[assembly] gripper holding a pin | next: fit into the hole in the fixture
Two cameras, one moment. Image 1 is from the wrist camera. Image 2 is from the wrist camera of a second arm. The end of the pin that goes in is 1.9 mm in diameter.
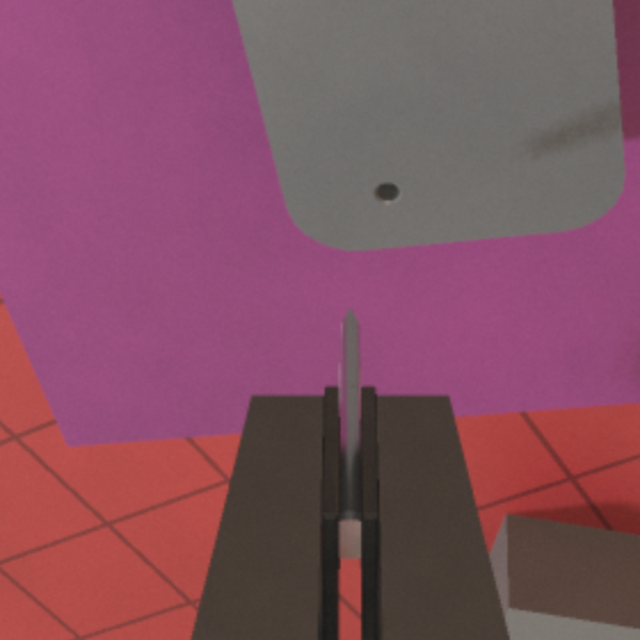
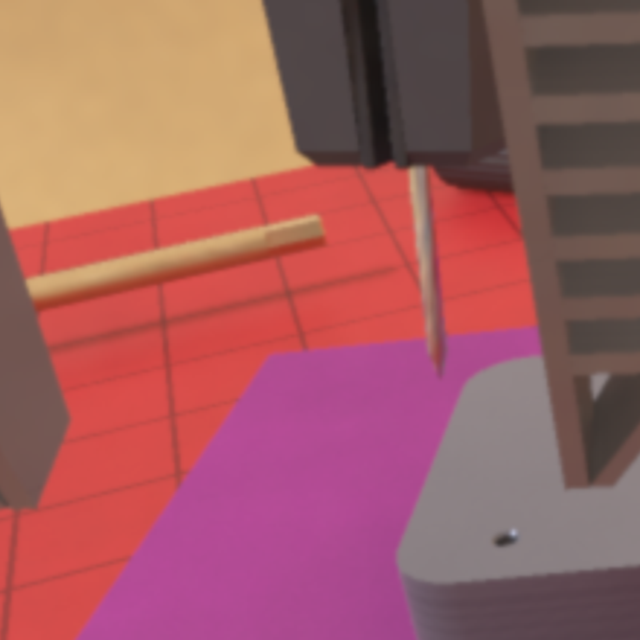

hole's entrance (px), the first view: (388, 193)
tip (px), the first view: (350, 309)
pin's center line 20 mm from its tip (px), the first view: (350, 441)
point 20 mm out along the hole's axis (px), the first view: (380, 327)
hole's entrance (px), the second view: (505, 538)
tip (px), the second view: (440, 379)
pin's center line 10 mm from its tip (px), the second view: (429, 275)
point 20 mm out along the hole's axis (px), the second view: (465, 355)
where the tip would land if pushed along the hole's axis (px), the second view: (477, 539)
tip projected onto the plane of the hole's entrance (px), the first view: (359, 193)

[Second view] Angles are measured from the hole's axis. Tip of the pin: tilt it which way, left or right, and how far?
7° to the right

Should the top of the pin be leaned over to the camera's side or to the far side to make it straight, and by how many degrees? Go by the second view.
To the camera's side, 8 degrees.

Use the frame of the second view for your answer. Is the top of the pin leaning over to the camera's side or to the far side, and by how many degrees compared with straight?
To the far side, 8 degrees.

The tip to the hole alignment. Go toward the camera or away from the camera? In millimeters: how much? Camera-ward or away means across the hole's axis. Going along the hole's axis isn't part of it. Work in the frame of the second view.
1.2 mm toward
